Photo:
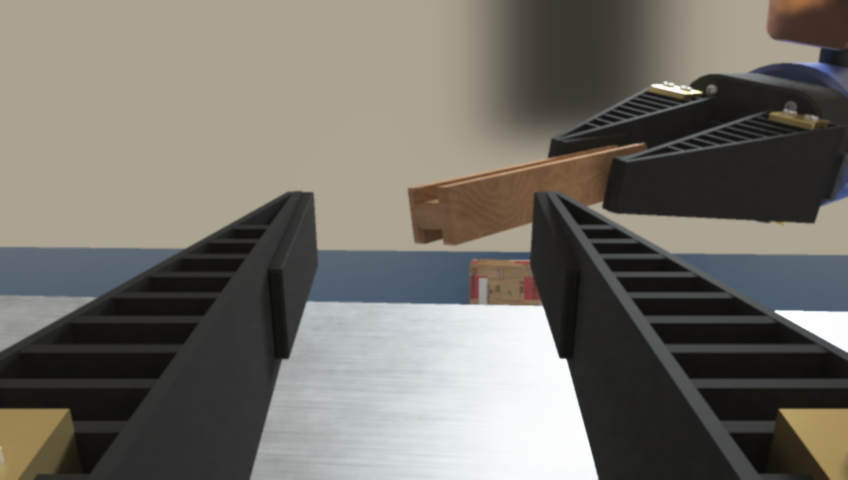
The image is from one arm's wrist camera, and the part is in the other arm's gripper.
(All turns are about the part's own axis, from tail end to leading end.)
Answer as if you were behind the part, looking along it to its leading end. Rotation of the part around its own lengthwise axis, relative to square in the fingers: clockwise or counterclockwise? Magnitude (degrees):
clockwise, 18°
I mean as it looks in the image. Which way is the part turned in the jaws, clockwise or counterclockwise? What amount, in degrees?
counterclockwise, 18°
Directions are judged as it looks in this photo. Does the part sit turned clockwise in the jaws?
no
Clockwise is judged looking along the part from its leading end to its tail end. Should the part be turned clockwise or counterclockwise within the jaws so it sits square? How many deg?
clockwise, 18°
